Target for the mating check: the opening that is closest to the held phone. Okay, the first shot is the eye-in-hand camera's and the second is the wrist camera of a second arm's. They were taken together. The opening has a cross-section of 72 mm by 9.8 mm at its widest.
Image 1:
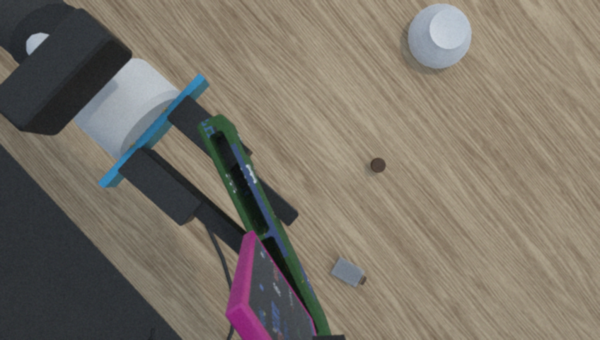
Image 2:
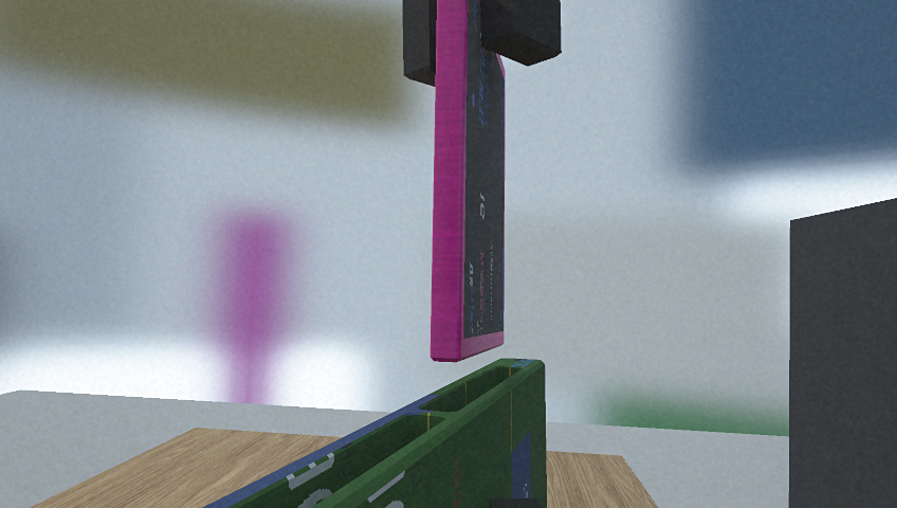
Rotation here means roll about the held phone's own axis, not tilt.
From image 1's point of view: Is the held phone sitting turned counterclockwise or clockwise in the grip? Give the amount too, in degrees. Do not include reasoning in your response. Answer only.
Counterclockwise, 31°
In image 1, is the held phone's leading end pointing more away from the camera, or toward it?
Away
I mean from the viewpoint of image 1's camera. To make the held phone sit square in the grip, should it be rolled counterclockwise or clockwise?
Clockwise
